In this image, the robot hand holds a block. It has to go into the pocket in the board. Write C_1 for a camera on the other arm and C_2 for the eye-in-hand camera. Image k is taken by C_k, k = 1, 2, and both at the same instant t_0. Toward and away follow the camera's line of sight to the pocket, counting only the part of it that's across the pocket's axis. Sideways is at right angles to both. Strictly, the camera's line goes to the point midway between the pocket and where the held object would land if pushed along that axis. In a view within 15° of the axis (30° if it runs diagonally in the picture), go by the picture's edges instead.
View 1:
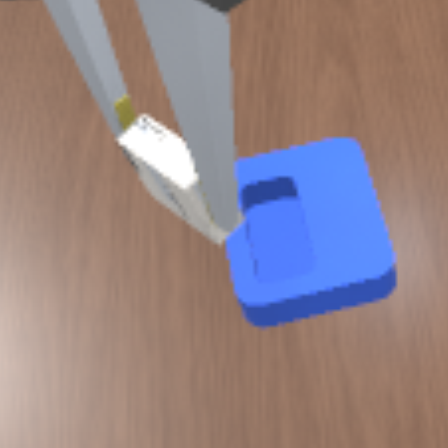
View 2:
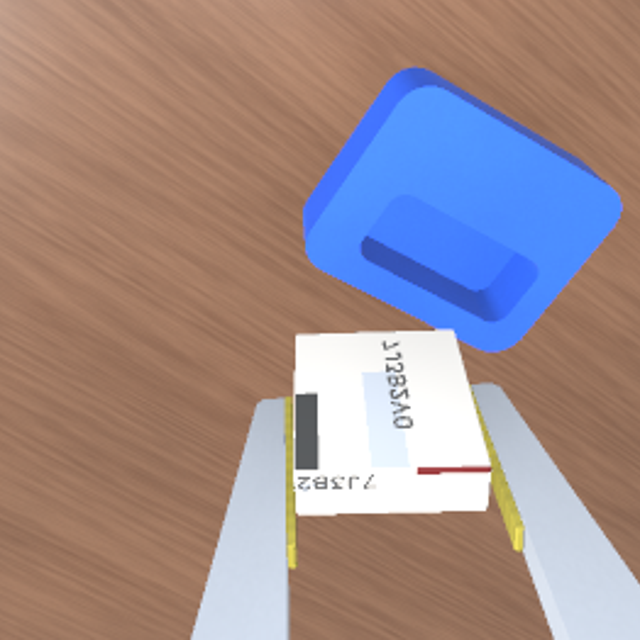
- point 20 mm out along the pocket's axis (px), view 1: [264, 181]

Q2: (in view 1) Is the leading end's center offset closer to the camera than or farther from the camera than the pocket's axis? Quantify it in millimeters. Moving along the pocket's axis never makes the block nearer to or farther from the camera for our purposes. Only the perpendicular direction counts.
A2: farther, 8.1 mm

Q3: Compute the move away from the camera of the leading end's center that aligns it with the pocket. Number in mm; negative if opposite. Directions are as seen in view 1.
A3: -8.1

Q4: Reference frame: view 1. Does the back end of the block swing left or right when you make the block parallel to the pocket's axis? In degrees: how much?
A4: right, 7°

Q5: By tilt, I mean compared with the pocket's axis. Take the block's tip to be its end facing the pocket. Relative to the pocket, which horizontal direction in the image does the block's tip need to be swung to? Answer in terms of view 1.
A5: Left
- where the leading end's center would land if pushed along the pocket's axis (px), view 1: [203, 225]
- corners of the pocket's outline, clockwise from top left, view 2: [399, 188], [545, 268], [497, 327], [353, 253]

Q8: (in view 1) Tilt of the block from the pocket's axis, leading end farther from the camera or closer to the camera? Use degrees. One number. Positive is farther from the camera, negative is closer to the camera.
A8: 0

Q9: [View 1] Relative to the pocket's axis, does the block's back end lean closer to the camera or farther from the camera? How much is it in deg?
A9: 0°
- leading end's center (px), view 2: [374, 350]
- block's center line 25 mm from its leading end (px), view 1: [164, 150]
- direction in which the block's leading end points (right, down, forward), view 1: [0.13, 0.50, 0.86]
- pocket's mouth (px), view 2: [450, 260]

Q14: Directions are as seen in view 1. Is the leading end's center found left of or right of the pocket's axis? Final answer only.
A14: left

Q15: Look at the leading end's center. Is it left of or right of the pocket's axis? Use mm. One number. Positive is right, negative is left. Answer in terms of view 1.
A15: -18.8
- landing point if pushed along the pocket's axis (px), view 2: [368, 319]
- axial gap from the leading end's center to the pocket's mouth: 8.4 mm
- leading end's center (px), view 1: [197, 207]
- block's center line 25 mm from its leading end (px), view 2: [391, 490]
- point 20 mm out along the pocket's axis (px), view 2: [484, 334]
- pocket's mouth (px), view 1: [276, 227]

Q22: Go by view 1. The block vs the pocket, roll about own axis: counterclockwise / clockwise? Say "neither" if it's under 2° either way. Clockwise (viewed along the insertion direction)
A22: counterclockwise

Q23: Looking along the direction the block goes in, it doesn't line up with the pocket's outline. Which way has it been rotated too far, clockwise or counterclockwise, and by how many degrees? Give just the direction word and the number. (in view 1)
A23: counterclockwise 35
